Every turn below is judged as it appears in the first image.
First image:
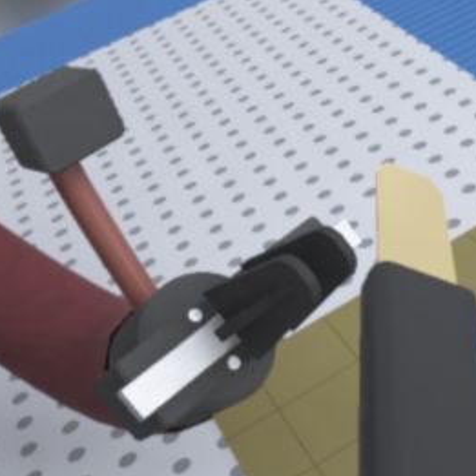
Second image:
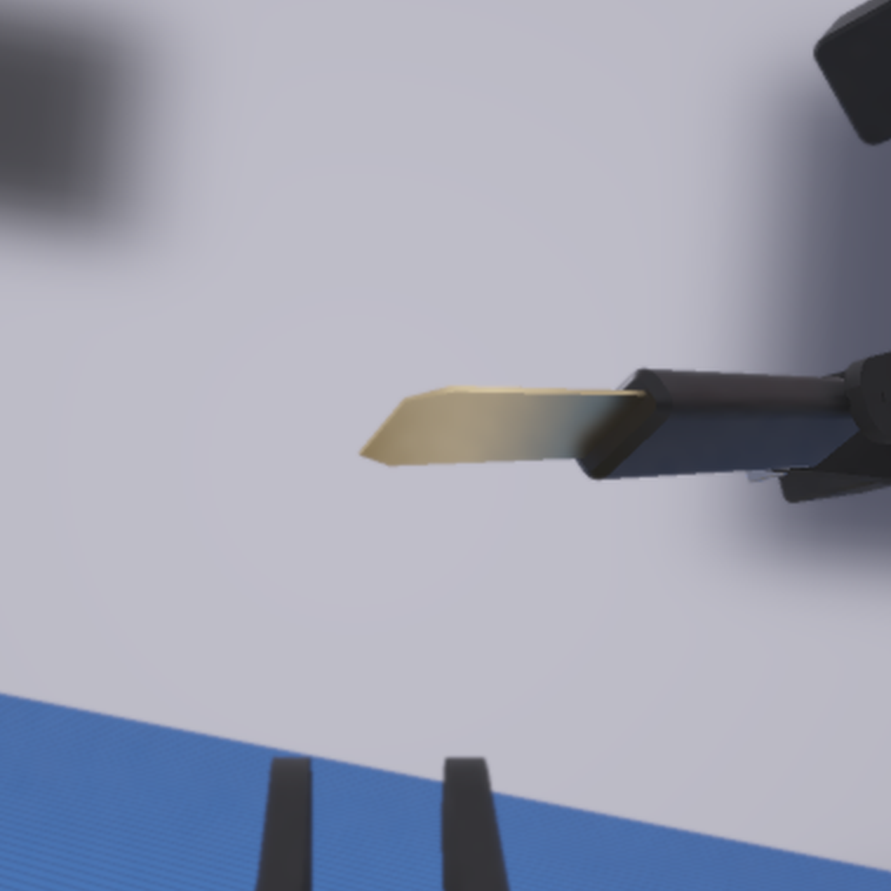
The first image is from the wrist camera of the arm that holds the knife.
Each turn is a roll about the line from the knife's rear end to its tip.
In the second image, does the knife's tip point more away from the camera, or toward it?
Toward

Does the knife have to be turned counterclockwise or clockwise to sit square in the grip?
Counterclockwise

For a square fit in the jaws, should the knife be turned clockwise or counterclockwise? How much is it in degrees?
Counterclockwise, 24°
